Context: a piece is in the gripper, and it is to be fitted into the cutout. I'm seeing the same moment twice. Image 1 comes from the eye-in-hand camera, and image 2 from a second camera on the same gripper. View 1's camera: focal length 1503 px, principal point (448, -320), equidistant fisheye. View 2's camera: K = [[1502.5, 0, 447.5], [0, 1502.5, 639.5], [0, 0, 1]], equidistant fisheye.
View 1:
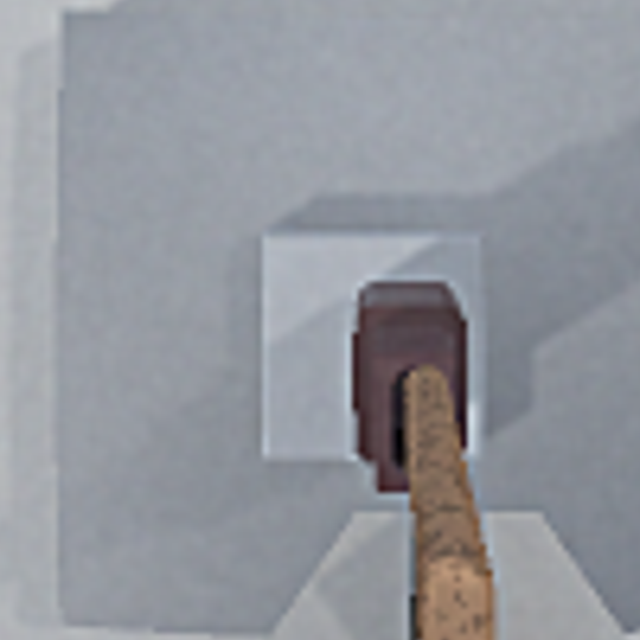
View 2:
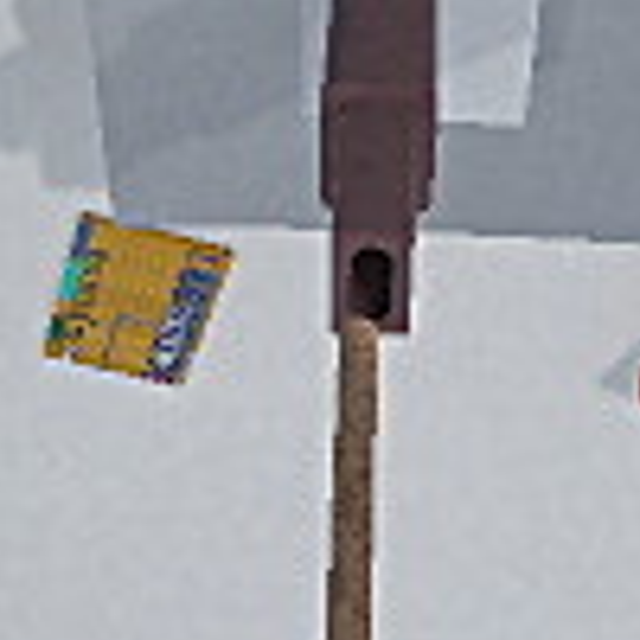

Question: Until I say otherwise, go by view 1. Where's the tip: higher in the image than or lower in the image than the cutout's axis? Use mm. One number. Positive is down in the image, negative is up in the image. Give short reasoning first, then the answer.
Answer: Tip at (426, 417), cutout at (415, 422)
Gap along the axis ≈ 6.2 mm
Pushed straight in, it lands at (424, 404)
Its miss has a component of 18.2 px up in the image
Scale that way ≈ 10.82 px/mm
Offset = 18.2 / 10.82 = 1.7 mm
=> -1.7
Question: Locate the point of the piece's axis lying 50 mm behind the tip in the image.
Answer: (450, 594)
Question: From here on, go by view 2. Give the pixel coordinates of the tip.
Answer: (358, 351)
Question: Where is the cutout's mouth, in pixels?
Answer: (370, 288)
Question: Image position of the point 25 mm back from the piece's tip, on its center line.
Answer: (350, 586)
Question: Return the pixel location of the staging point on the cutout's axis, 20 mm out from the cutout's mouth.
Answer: (362, 461)
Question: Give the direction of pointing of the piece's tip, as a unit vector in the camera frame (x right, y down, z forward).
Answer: [-0.01, -0.85, 0.53]
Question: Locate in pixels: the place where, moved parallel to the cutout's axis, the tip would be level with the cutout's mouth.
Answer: (361, 301)
